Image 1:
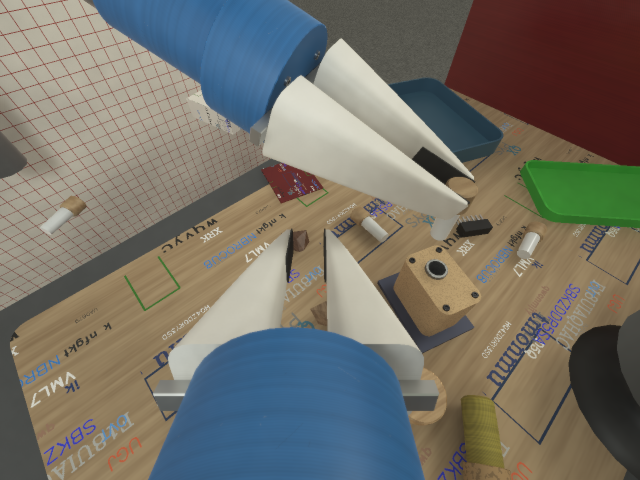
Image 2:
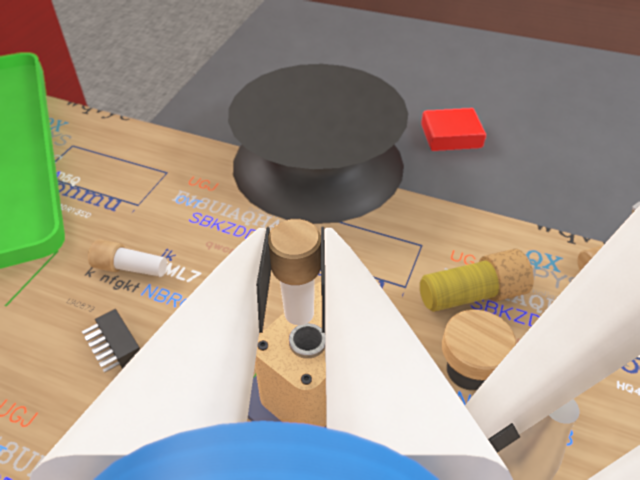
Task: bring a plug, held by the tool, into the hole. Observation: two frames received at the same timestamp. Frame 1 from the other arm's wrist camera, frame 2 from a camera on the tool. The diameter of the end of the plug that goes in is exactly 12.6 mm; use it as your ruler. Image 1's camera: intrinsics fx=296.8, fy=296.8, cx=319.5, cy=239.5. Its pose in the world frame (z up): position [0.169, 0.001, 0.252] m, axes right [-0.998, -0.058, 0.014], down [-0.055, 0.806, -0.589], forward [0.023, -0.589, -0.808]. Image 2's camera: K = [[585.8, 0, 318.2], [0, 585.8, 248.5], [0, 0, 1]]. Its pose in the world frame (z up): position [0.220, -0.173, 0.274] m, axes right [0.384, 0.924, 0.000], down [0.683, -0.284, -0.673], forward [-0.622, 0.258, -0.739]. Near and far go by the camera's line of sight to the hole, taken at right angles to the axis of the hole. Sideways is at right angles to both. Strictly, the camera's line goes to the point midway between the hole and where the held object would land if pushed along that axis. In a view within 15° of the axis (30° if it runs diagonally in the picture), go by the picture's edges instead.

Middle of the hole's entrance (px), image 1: (437, 268)
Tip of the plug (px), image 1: (438, 234)
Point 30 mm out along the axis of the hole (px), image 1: (451, 245)
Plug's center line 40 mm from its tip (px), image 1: (459, 191)
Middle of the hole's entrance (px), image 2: (307, 338)
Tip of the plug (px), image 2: (299, 312)
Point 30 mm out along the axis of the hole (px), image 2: (306, 296)
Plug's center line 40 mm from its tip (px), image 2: (295, 245)
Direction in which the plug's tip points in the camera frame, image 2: [0.01, 0.65, 0.76]
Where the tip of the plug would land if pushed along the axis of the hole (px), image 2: (301, 359)
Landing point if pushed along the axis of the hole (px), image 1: (423, 260)

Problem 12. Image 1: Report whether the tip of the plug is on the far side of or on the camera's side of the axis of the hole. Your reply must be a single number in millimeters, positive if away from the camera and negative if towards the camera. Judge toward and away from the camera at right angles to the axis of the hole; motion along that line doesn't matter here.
0.6

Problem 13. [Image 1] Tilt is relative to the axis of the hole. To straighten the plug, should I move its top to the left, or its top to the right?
Top to the right

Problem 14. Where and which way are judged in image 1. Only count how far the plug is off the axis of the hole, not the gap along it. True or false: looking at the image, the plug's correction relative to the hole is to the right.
True
